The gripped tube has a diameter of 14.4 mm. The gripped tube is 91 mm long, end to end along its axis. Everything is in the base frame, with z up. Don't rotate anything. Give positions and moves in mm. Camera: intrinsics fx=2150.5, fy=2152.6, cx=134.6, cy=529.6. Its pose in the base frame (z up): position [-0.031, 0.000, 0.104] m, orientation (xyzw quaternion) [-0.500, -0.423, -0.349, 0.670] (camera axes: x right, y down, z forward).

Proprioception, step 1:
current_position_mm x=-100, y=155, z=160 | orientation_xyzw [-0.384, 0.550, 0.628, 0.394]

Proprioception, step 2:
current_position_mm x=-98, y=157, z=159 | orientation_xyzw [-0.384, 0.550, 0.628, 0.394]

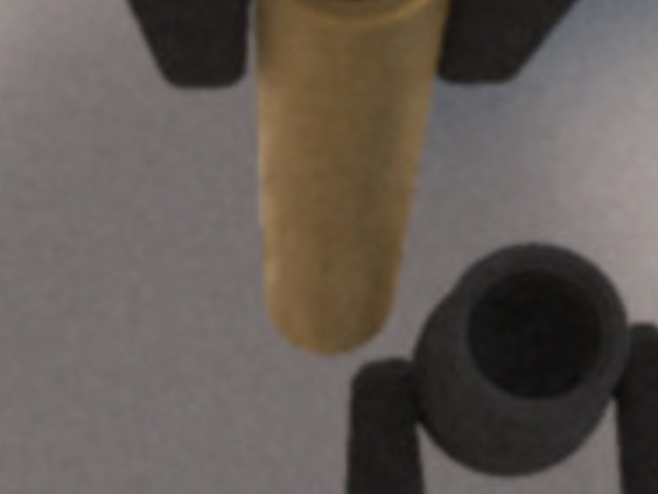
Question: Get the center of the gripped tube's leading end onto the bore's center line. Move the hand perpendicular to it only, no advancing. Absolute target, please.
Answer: x=-85, y=156, z=178

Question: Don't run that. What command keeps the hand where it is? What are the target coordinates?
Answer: x=-98, y=157, z=159
